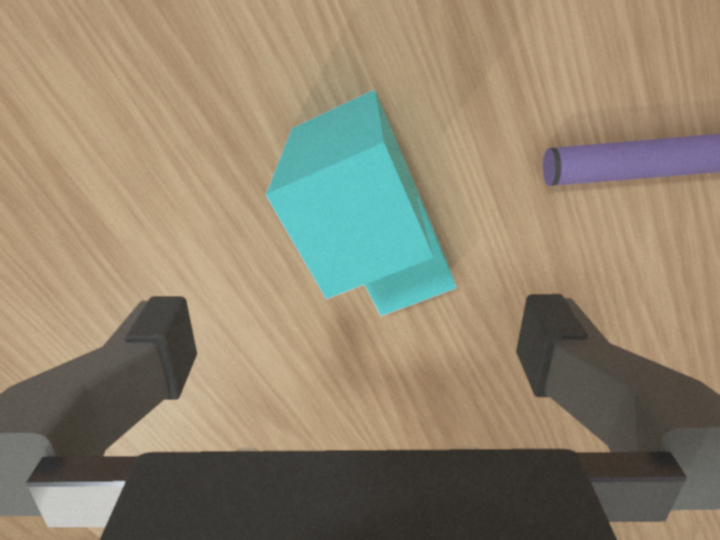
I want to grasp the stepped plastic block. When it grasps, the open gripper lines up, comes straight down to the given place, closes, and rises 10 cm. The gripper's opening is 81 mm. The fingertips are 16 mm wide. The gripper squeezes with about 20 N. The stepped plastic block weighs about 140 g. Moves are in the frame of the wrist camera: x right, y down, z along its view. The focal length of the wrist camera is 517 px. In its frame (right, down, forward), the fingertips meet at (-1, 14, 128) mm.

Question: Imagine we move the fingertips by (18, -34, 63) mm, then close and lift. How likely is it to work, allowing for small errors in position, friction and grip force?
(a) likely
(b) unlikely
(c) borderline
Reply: c
